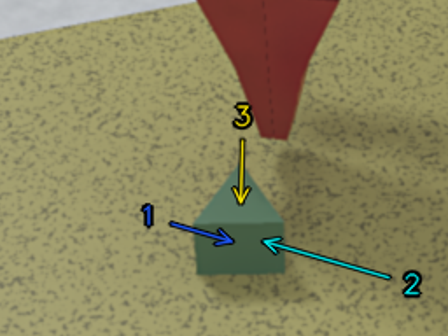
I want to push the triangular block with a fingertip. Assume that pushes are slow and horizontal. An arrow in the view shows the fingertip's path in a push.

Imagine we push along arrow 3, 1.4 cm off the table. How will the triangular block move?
It slides along with almost no turn.

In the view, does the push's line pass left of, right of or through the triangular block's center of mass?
Through it

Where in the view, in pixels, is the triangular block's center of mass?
[240, 227]

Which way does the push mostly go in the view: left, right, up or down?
down
